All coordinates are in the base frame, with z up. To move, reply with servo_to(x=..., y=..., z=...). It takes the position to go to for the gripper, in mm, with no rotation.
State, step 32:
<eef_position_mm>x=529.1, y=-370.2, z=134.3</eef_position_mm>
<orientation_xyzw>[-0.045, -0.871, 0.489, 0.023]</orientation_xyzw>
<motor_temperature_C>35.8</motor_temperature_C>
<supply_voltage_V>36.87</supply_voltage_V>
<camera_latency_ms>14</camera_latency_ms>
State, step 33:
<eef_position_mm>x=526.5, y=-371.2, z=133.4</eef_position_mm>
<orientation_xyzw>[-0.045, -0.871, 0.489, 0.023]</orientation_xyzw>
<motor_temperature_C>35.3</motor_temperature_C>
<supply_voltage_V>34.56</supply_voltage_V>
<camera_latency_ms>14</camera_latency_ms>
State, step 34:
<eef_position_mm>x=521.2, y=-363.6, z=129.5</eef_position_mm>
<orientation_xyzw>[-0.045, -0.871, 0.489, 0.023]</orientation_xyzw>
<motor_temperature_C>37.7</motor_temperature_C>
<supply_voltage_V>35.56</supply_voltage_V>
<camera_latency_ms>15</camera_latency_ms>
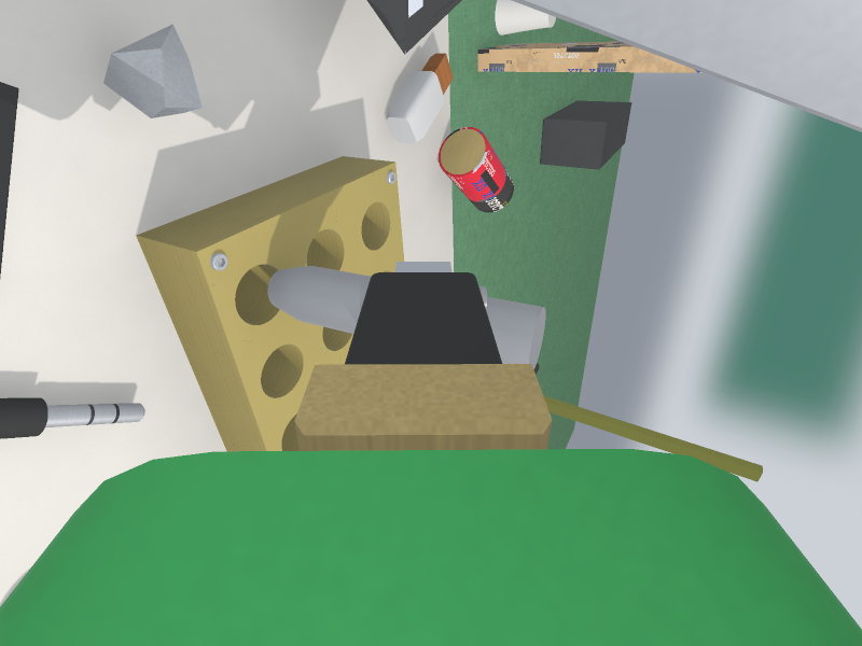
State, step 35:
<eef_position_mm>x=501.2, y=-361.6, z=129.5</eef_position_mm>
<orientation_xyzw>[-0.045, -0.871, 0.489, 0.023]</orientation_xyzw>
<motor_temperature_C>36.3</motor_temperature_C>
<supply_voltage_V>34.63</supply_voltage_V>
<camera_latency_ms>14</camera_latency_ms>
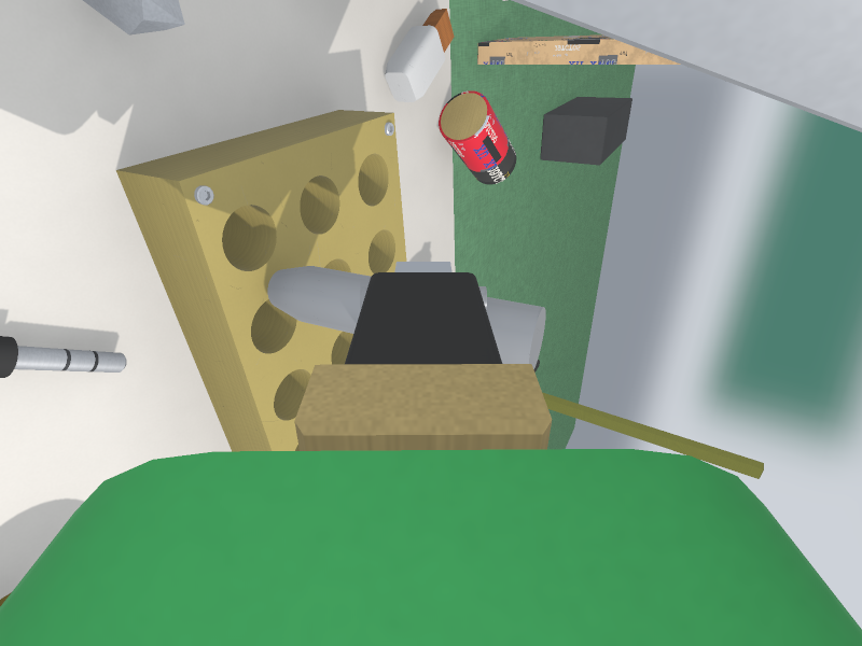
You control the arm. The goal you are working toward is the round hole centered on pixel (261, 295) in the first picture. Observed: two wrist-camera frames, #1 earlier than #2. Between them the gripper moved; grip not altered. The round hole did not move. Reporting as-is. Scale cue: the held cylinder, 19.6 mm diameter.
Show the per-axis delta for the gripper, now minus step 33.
x=-25.3, y=9.6, z=-3.9
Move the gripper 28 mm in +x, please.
servo_to(x=529.2, y=-361.6, z=129.5)
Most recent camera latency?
14 ms
